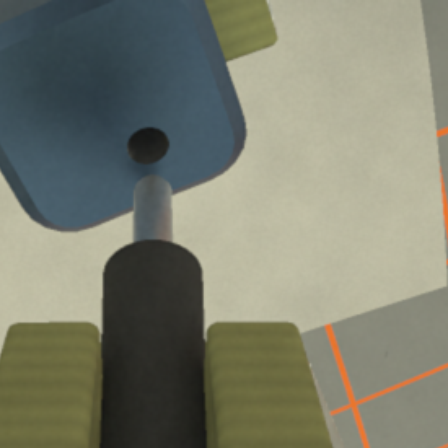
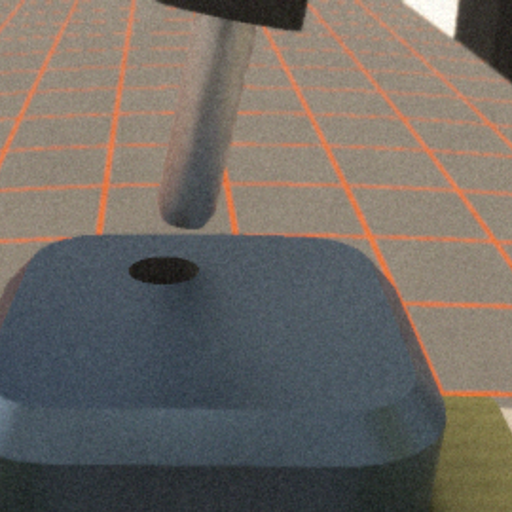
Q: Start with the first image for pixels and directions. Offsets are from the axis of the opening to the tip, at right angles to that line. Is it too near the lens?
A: No
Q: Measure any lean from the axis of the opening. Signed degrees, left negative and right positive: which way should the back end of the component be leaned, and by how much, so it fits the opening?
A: +11°
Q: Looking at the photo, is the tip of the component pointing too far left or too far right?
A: It's pointing too far right.
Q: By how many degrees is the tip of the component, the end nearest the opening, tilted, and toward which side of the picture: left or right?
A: 11° to the right
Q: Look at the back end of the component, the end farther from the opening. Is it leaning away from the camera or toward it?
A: Away
